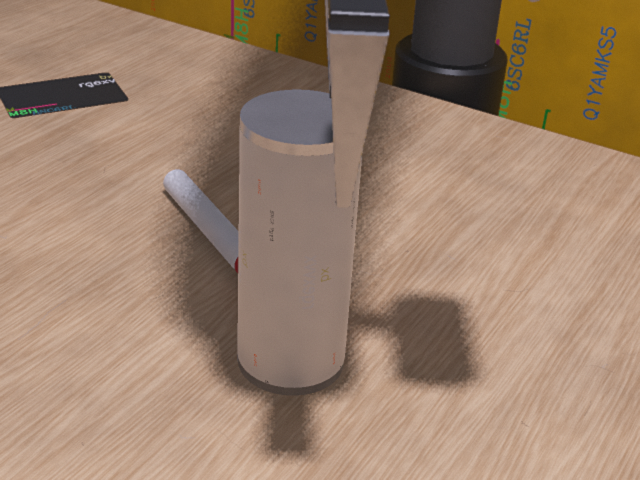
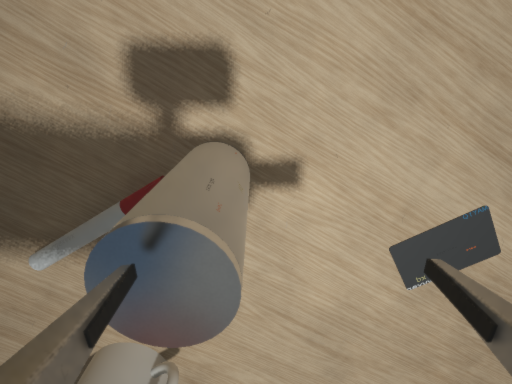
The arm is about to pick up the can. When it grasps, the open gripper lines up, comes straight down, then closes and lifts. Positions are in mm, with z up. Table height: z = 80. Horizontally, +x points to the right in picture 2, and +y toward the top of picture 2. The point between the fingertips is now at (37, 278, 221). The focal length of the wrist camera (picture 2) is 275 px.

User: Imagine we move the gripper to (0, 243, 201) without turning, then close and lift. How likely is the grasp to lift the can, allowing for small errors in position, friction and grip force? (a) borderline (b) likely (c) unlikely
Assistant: c

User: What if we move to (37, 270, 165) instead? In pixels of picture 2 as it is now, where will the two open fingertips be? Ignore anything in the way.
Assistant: (183, 213) and (356, 210)

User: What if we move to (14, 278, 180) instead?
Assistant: (122, 212) and (318, 208)

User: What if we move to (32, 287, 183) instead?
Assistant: (158, 195) and (364, 191)

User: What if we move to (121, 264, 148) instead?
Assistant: (341, 211) and (495, 208)

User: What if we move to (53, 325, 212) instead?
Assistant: (179, 102) and (503, 95)

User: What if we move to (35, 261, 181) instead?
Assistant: (172, 245) and (361, 242)
